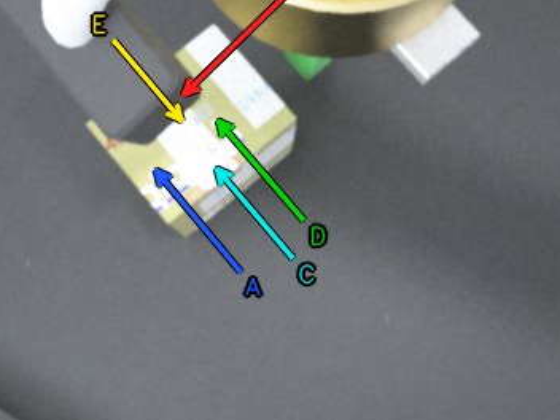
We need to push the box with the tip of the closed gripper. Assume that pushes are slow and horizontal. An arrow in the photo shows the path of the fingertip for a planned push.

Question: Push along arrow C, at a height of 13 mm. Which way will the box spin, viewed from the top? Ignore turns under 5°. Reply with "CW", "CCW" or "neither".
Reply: neither
